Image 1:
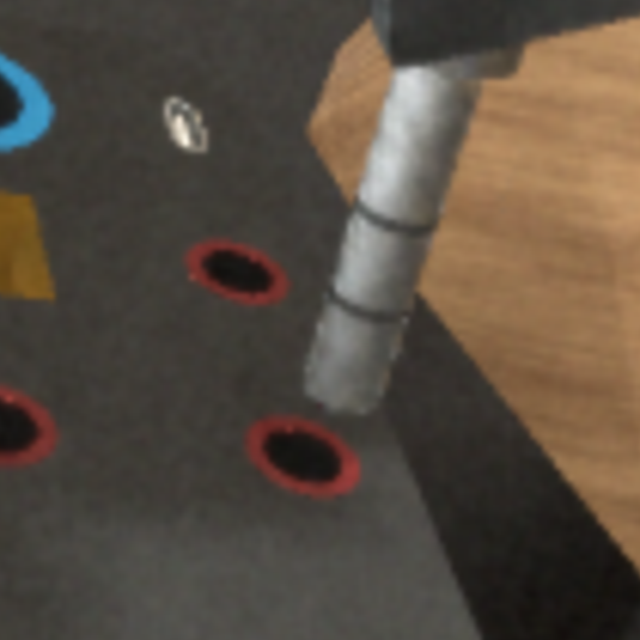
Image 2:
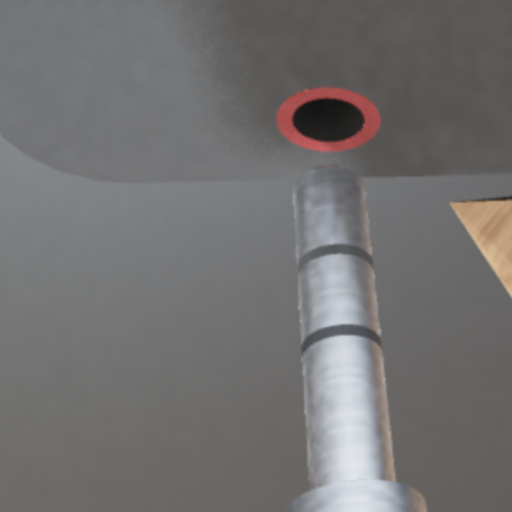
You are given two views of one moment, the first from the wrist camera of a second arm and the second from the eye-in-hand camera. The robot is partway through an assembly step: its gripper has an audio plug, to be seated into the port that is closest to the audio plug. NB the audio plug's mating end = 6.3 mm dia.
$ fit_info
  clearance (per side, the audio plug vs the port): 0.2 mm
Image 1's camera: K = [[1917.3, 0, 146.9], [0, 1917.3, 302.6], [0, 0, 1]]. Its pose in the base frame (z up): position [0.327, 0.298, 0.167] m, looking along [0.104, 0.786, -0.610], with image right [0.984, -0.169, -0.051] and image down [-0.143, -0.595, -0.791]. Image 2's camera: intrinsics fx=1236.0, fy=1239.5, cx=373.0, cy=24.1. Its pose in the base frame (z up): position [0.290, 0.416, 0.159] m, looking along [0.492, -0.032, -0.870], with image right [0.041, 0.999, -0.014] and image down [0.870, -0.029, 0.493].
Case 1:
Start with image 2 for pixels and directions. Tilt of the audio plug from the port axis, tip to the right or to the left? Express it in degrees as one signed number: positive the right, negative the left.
-5
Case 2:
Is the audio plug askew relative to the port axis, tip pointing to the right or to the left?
left
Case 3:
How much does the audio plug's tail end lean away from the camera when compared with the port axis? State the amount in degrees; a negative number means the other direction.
-3
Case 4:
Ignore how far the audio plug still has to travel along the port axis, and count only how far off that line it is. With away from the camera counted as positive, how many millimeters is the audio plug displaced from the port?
1 mm
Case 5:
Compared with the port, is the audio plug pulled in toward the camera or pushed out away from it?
Pushed out
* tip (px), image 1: [338, 399]
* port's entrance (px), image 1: [302, 456]
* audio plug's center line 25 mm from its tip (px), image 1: [428, 111]
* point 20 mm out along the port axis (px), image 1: [386, 252]
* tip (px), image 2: [328, 180]
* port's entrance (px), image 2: [328, 120]
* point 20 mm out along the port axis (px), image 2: [322, 317]
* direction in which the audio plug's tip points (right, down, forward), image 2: [-0.09, -0.71, 0.70]
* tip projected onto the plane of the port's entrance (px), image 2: [329, 127]
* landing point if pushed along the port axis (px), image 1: [314, 456]
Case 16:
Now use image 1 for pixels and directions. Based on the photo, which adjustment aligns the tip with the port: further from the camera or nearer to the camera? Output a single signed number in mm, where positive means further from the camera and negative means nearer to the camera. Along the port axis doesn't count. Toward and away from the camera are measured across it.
-1
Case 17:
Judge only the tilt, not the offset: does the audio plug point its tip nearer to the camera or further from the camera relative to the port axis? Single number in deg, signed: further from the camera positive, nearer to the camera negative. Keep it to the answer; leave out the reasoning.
-4
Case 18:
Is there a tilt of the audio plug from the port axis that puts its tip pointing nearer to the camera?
yes
